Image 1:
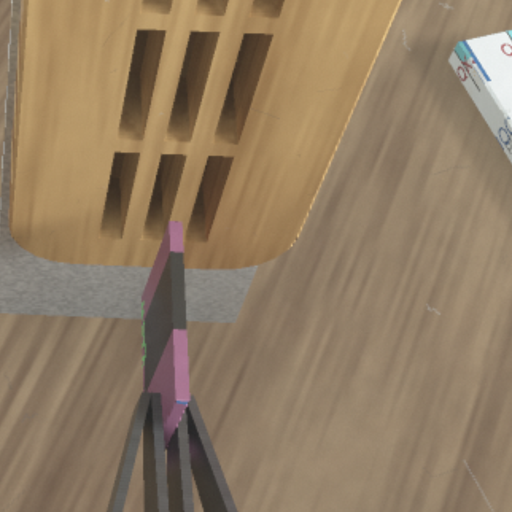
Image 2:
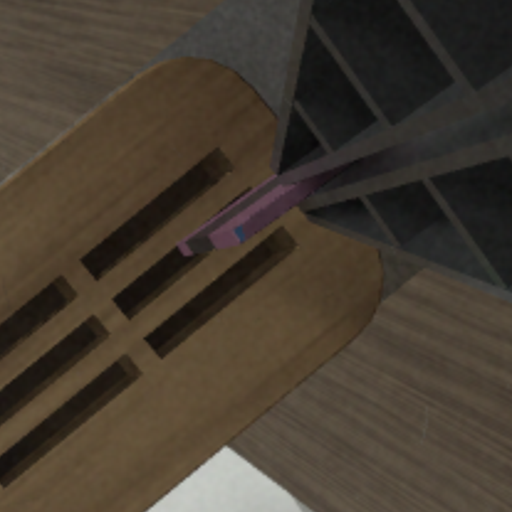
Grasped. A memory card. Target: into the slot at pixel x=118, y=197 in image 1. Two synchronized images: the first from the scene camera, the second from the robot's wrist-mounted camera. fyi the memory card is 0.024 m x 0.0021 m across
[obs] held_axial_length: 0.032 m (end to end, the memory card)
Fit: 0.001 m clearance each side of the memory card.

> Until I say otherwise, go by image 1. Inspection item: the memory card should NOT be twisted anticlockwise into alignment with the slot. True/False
False
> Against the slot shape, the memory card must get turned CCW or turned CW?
CCW
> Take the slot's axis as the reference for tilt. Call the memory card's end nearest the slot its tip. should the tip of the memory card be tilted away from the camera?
no
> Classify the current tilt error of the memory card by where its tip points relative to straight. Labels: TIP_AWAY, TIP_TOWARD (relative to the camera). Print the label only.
TIP_AWAY
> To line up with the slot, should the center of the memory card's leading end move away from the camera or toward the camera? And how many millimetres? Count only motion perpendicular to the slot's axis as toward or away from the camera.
toward, 11.0 mm
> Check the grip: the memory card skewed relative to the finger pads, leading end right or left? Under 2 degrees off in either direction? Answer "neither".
neither
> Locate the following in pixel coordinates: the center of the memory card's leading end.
[160, 260]
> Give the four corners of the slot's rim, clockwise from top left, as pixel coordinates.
[114, 151], [140, 152], [121, 239], [98, 238]
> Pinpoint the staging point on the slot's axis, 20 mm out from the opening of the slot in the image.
[121, 305]
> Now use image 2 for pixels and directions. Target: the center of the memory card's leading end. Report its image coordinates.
[250, 200]
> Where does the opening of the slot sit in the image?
[221, 292]
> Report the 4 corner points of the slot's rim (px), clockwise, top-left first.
[143, 338], [282, 224], [299, 246], [161, 360]
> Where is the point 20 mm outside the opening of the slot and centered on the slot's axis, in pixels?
[261, 283]
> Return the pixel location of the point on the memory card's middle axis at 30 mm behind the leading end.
[315, 178]
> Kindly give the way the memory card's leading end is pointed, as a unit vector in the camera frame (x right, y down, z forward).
[-0.01, -0.03, 1.00]
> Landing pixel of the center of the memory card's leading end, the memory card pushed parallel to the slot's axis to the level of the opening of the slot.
[239, 205]
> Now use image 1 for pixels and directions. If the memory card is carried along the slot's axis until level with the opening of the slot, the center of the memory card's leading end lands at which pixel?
[159, 231]
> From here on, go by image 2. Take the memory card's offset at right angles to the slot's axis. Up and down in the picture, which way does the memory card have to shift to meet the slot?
Down
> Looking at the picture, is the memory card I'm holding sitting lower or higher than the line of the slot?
higher
